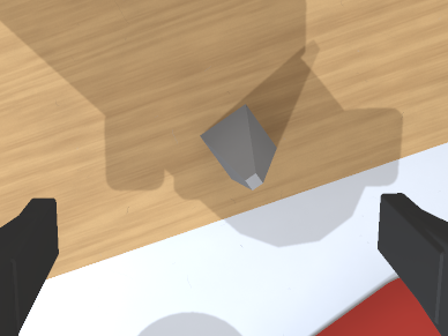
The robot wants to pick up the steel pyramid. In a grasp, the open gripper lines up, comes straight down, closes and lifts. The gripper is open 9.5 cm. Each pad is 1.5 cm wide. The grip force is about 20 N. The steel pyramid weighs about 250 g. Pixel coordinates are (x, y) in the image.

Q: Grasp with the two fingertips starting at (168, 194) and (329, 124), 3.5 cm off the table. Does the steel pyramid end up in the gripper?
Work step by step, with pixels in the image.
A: Way in: clear.
The fingers overlap it by 3.1 cm from their tips.
Width at the pads: 2.1 cm
Once gripped, the pads press on it about 10° from head-on.
Weight: about 250 g
Center of mass: (242, 151), 0.0 cm horizontally from the middle of where it's gripped
The pads can hold that.
Answer: Yes.
